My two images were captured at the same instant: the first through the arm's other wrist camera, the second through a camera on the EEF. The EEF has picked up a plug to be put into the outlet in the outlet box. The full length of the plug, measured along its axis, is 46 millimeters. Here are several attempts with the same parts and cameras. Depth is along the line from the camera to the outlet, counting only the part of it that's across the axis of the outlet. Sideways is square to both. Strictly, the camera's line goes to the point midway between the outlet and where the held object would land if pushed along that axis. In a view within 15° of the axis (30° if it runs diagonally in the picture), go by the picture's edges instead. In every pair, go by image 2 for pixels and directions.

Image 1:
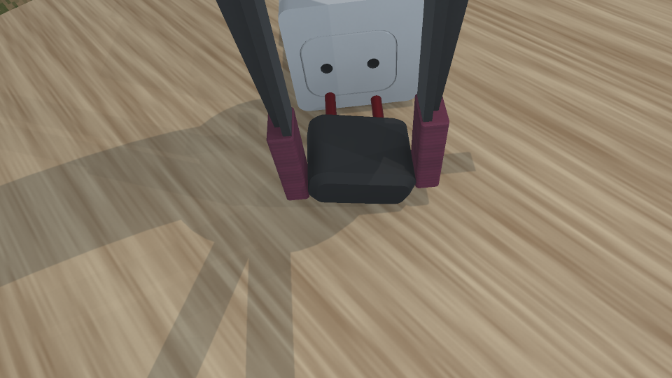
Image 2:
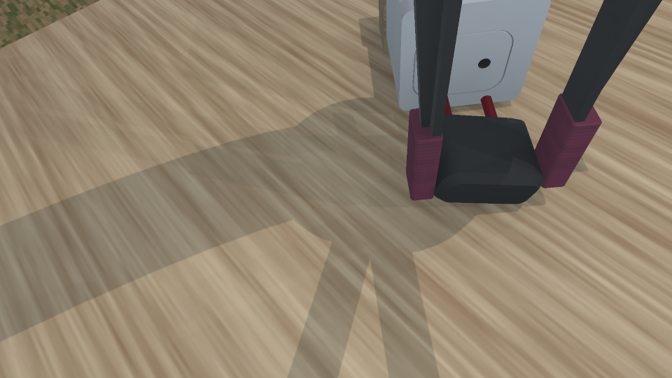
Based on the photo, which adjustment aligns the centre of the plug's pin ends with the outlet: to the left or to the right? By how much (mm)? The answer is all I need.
Right, 2 mm

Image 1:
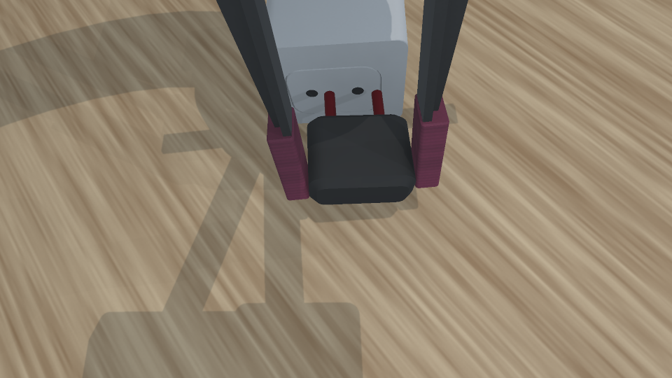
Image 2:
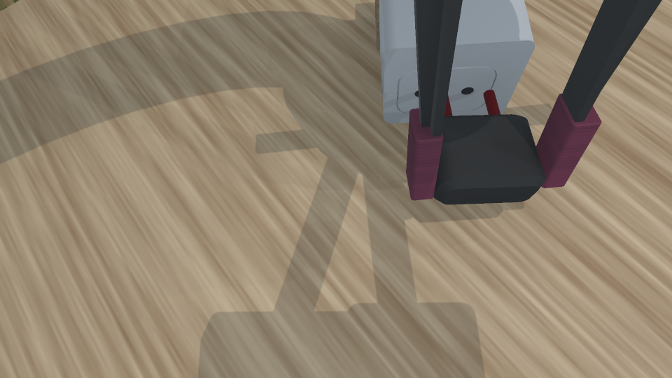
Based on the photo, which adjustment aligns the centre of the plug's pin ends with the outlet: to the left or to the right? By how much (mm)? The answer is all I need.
Left, 8 mm

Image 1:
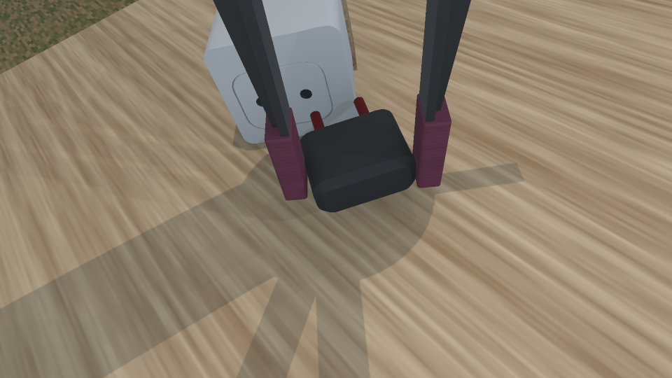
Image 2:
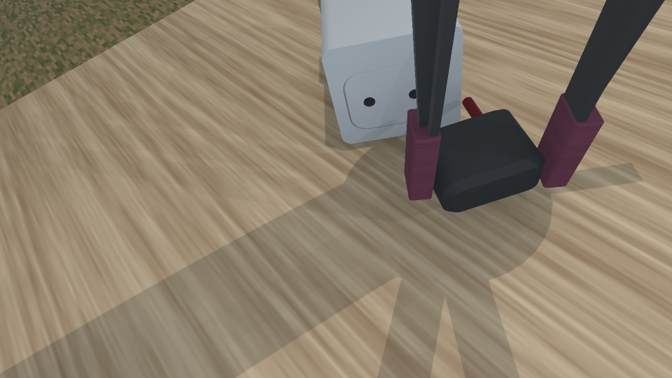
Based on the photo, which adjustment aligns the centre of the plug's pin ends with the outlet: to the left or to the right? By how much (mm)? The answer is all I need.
Left, 20 mm

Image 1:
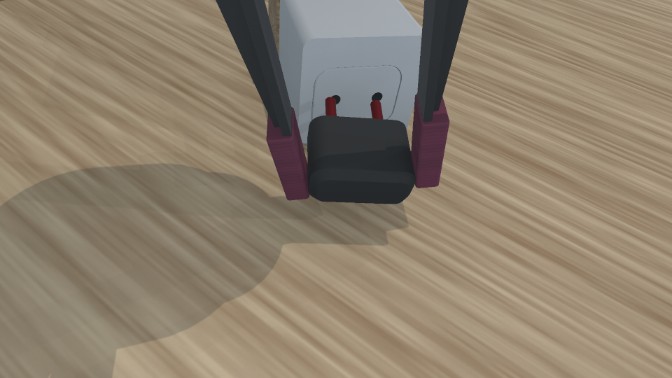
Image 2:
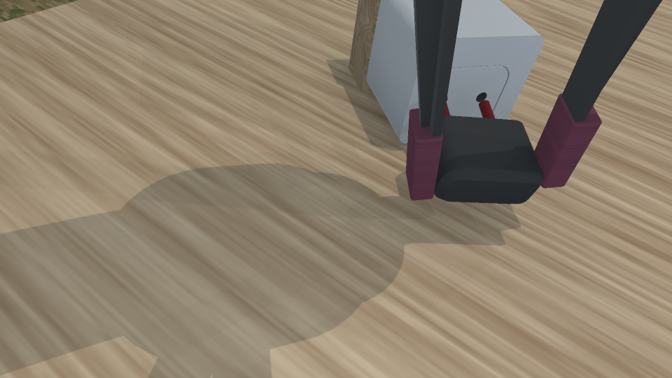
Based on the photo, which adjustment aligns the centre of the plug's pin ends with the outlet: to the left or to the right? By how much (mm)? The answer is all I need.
Right, 1 mm
